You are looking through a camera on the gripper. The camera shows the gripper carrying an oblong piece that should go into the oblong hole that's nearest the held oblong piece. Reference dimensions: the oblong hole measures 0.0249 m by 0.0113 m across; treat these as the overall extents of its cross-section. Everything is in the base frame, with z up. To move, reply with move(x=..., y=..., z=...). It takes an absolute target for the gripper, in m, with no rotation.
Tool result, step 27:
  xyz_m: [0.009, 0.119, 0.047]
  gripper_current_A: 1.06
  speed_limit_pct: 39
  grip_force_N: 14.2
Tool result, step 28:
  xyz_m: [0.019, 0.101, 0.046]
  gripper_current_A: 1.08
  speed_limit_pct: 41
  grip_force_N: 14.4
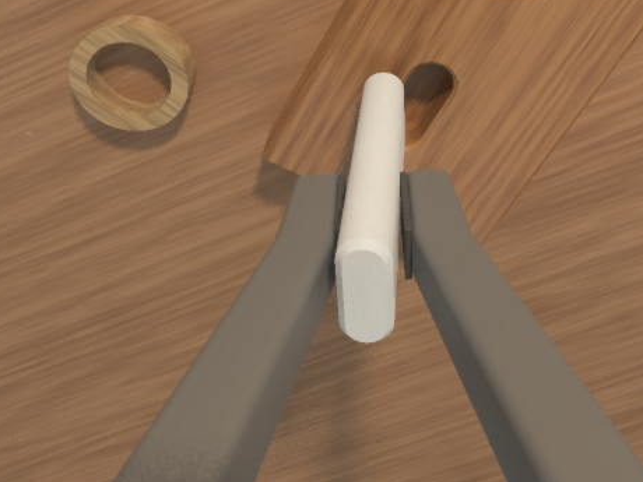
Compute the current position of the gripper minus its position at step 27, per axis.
[0.010, -0.018, -0.001]
